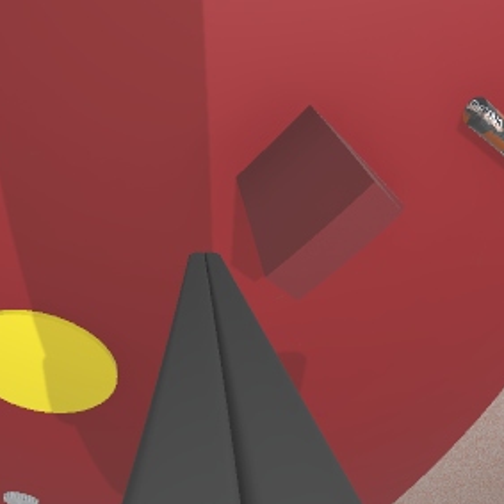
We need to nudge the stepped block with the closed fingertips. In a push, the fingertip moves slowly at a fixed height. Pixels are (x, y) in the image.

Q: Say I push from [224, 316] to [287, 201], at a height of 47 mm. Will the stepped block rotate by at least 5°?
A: Yes
